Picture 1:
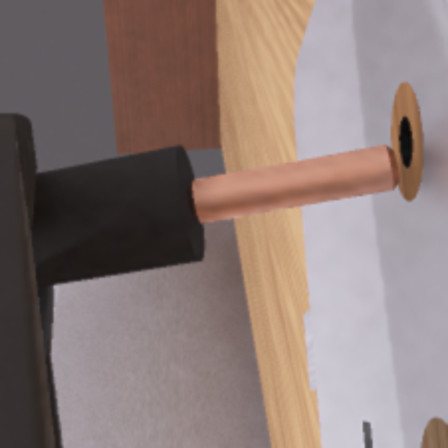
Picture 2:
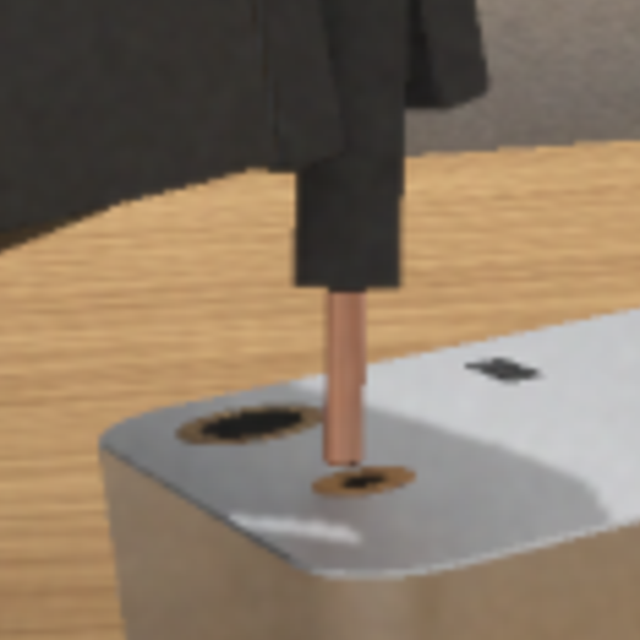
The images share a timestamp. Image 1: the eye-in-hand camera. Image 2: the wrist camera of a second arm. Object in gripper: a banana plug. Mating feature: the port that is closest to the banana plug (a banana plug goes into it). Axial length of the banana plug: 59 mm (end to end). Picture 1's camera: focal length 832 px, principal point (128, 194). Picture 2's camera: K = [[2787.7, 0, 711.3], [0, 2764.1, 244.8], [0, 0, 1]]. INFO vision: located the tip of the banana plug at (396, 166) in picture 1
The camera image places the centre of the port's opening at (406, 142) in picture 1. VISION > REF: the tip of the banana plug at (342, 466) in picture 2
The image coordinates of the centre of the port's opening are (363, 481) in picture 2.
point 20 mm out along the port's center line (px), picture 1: (177, 155)
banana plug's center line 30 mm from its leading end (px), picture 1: (66, 225)
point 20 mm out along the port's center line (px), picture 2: (339, 286)
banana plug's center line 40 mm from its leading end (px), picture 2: (352, 66)
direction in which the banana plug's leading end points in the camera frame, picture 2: [-0.03, 1.00, 0.03]
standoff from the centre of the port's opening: 1.3 mm
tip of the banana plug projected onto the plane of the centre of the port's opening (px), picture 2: (344, 479)
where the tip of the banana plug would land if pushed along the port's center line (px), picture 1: (412, 165)

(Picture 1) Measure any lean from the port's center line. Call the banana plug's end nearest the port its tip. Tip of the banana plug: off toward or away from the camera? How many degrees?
Toward, 9.1°

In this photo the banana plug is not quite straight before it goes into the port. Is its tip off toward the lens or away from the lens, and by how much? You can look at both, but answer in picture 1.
Toward the lens, 9.1°

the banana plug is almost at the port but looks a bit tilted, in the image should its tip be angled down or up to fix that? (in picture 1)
its tip should be angled down.

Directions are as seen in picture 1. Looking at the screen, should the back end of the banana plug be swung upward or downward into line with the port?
upward

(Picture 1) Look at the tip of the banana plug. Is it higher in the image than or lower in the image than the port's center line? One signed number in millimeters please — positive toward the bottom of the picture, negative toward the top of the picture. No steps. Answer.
2.0

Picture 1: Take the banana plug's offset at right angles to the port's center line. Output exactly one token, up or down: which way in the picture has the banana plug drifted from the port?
down

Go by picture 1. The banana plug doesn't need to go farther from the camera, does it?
Yes, it does.
